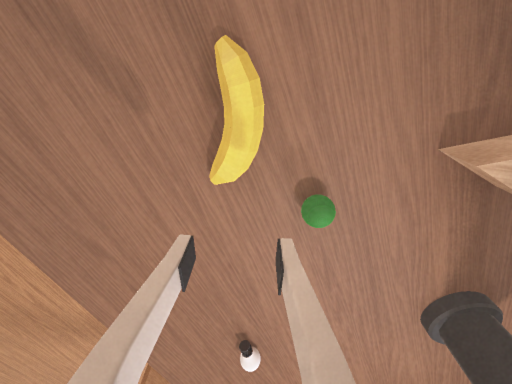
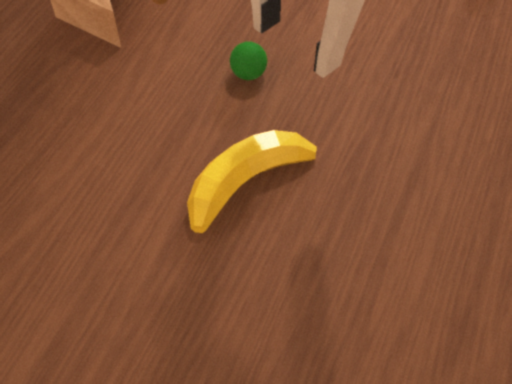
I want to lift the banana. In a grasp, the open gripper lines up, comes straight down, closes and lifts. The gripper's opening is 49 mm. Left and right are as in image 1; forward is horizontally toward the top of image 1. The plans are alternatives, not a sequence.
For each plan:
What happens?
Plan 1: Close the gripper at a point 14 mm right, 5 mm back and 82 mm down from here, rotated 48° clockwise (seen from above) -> A finger hits the banana on the way in.
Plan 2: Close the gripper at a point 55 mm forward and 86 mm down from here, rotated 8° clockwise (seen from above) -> It's held firmly, and lifts cleanly.
